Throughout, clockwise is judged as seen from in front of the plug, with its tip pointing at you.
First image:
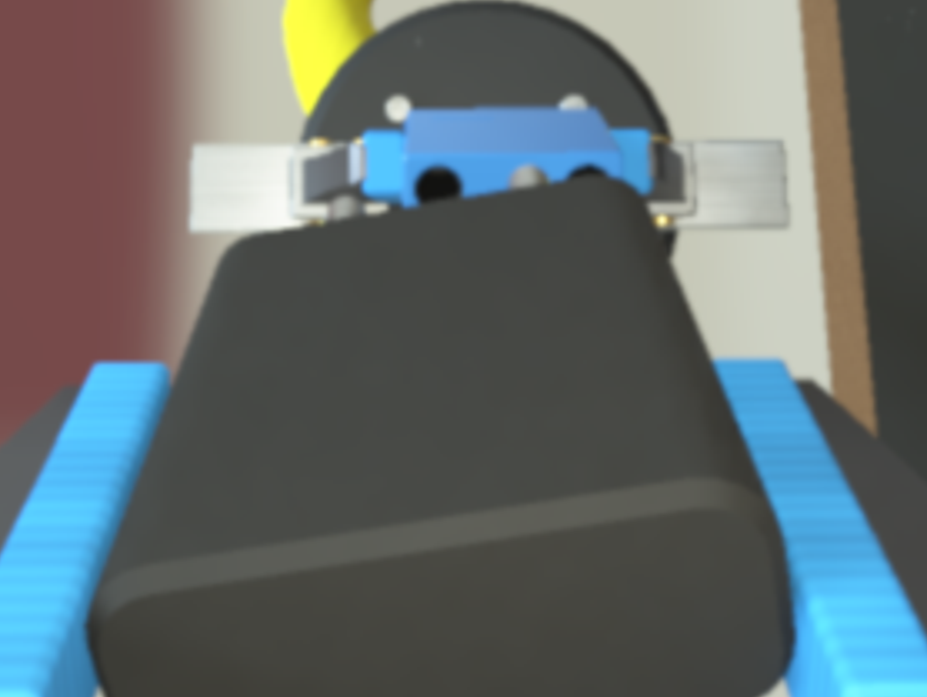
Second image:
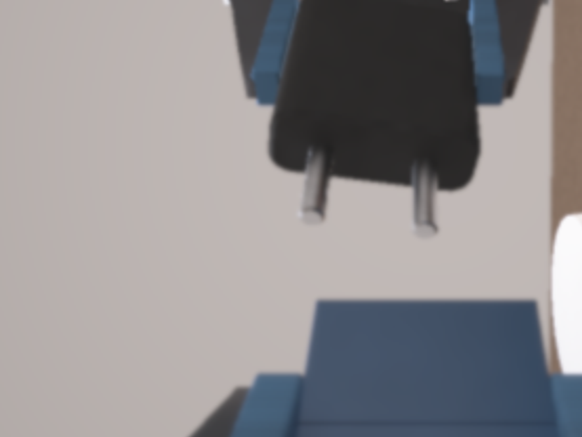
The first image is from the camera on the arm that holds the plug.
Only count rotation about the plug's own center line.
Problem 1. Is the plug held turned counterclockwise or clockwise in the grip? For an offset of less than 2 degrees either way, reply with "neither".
Clockwise

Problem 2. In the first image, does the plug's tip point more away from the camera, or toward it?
Away

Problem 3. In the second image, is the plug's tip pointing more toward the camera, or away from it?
Toward

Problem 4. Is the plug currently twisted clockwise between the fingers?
Yes
